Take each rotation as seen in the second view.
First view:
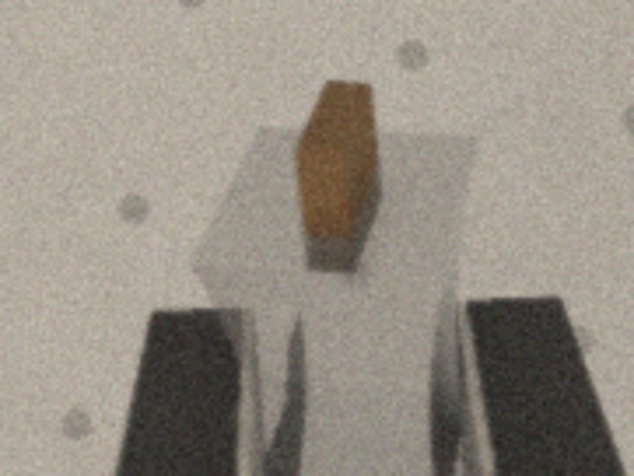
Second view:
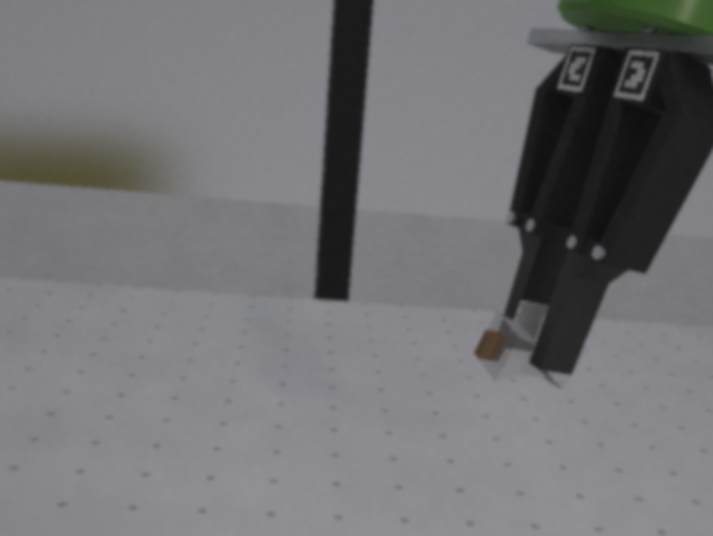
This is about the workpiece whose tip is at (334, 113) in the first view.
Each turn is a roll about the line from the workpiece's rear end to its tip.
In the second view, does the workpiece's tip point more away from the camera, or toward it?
toward
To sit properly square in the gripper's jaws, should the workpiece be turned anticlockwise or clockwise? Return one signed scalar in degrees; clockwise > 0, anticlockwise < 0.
-14
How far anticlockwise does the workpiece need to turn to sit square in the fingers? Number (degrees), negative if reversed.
14
